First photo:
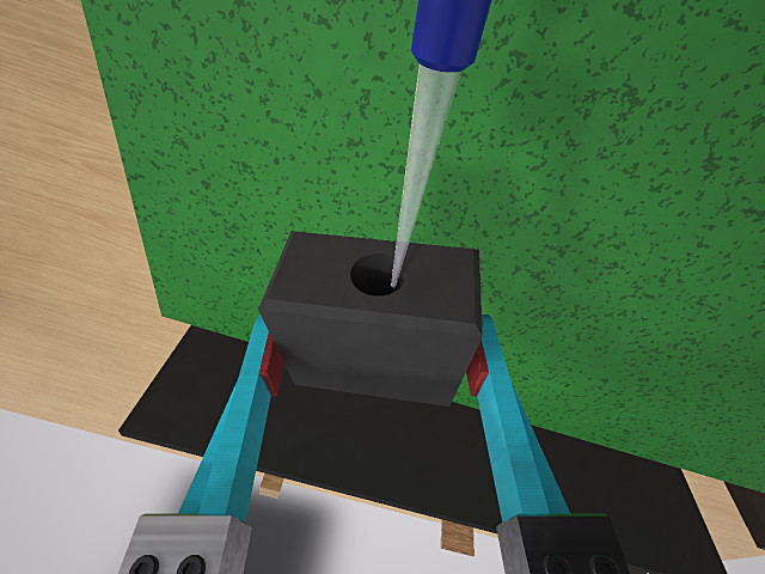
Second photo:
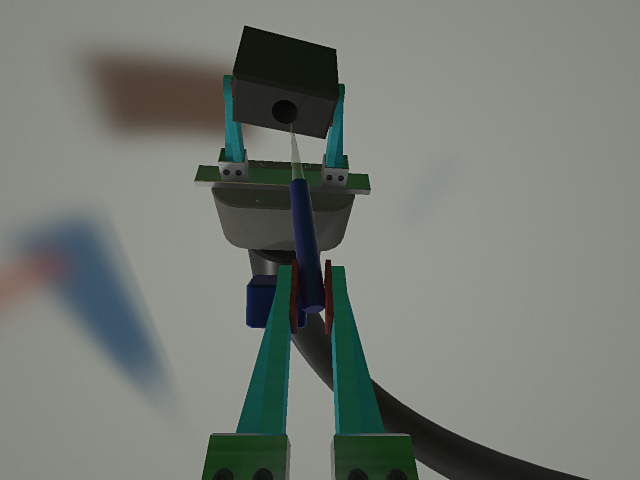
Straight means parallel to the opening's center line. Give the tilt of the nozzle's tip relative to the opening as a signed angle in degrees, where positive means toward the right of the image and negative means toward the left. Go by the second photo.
-6°
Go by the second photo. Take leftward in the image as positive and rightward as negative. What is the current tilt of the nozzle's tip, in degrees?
6°
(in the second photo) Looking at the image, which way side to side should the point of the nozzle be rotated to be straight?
Right
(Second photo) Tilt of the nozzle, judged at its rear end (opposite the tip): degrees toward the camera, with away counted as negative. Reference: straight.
4°
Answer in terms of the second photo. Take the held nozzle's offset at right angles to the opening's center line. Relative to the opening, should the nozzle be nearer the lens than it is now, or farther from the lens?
Nearer
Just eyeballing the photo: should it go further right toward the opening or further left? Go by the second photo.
It should go further left.
